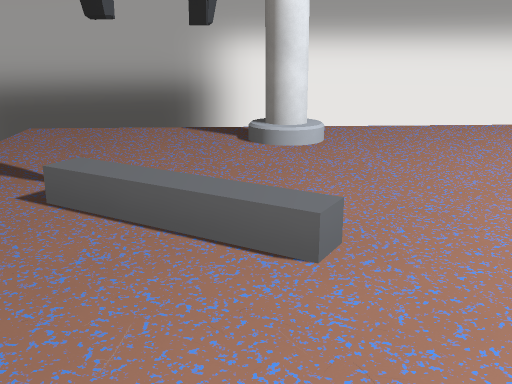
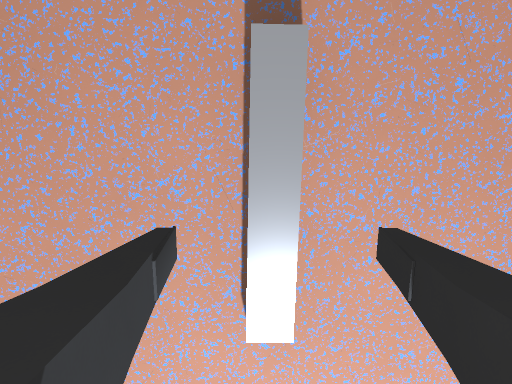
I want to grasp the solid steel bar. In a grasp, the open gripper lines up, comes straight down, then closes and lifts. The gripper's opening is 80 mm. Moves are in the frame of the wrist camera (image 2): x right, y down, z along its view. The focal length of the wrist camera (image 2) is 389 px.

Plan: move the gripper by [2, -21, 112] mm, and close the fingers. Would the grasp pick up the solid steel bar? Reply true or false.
true
